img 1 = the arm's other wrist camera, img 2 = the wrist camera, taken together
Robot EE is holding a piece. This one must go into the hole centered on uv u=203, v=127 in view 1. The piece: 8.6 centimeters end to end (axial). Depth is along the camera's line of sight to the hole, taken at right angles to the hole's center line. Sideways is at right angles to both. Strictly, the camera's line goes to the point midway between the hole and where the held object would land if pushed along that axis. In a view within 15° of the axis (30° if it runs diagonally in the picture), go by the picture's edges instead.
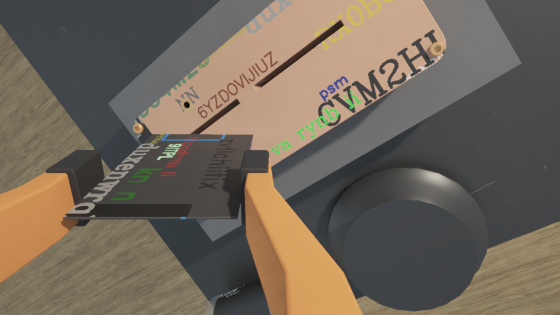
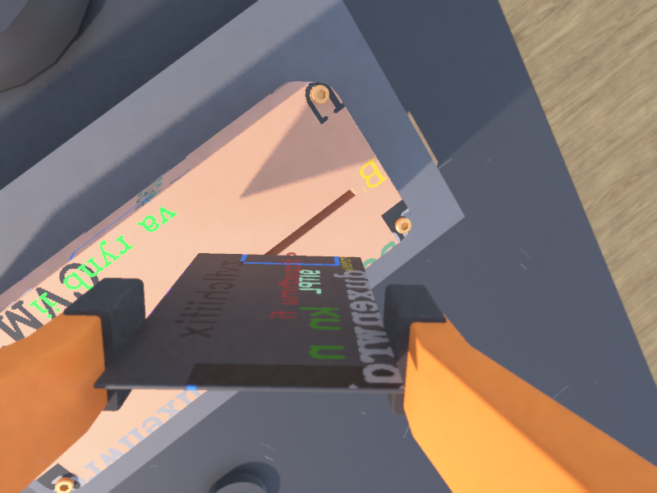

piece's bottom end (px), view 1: x=203, y=134
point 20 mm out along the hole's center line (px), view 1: x=186, y=135
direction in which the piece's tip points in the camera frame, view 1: [-0.01, -0.36, 0.93]
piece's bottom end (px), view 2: x=280, y=256
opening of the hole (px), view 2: x=293, y=237
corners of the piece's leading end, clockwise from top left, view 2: x=203, y=252, x=356, y=256, x=356, y=259, x=203, y=255
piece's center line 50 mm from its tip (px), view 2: x=267, y=312
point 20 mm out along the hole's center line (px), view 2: x=306, y=254
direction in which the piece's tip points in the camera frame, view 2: [-0.03, -0.26, 0.97]
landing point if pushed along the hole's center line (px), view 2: x=270, y=240
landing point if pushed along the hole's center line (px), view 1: x=217, y=127
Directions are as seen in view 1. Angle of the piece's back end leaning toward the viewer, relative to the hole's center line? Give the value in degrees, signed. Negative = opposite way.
+11.5
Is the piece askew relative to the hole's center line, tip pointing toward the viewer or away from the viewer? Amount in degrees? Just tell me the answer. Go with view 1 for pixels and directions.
away, 11.5°
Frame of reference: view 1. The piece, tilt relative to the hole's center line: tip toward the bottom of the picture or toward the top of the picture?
up
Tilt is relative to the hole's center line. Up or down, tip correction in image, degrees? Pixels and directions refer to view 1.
Down 9.7°
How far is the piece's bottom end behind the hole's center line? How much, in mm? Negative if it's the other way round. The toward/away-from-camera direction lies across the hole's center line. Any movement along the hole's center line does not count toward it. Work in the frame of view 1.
-8
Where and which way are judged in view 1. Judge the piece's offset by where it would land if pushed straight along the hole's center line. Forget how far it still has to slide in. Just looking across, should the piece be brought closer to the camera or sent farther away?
farther away
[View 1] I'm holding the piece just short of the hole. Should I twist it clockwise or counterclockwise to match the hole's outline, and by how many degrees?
Counterclockwise, 36.8 degrees.
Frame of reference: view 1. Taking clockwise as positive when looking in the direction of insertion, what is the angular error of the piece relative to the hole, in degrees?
36.8°
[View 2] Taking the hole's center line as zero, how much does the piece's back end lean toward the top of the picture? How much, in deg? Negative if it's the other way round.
+3.6
